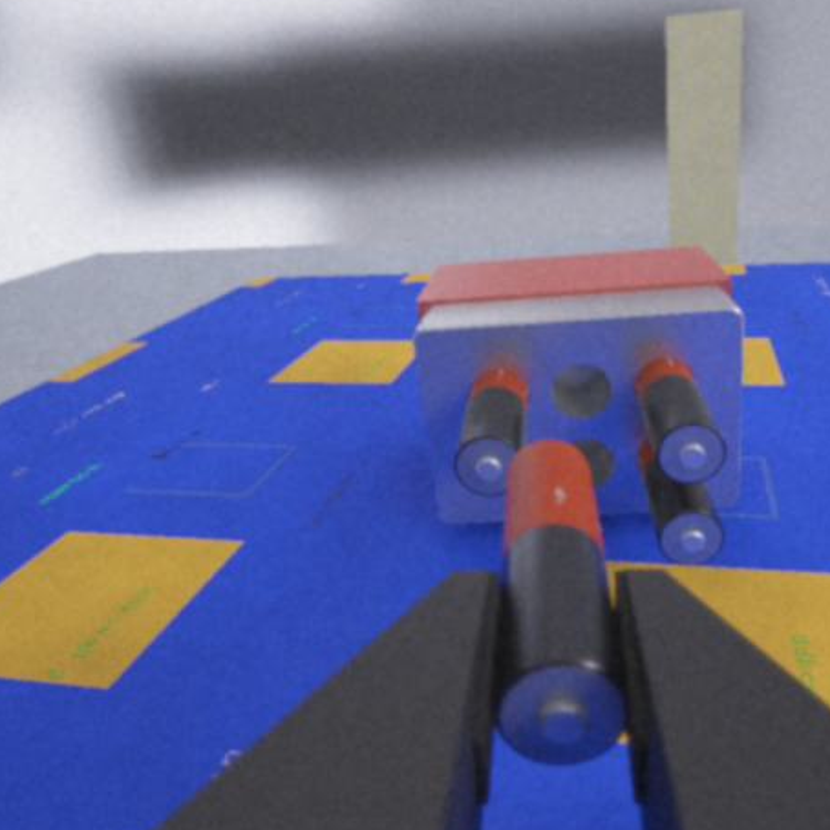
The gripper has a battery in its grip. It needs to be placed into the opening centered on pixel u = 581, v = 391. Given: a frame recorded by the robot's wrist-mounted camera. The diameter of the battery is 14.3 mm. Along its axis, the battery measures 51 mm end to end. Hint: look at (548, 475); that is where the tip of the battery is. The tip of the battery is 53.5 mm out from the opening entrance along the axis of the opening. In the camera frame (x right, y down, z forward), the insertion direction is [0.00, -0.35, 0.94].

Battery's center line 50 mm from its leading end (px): (562, 717)
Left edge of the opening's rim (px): (551, 393)
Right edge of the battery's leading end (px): (589, 472)
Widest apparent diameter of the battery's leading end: 83 px
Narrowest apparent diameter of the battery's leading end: 73 px
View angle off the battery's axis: 30°
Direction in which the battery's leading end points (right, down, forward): [-0.02, -0.32, 0.95]
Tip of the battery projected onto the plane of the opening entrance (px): (547, 359)
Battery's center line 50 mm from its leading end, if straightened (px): (550, 729)
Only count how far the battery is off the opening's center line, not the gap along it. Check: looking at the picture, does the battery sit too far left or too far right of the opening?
Too far left
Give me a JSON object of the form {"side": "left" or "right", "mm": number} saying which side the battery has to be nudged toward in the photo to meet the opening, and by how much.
{"side": "right", "mm": 7.8}
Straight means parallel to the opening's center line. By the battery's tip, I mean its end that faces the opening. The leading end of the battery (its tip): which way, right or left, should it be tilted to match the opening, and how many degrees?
Right, 2°
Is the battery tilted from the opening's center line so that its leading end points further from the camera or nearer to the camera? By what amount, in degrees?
Further, 2°
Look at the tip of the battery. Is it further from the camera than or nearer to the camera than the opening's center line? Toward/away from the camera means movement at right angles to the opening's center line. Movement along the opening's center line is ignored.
Nearer
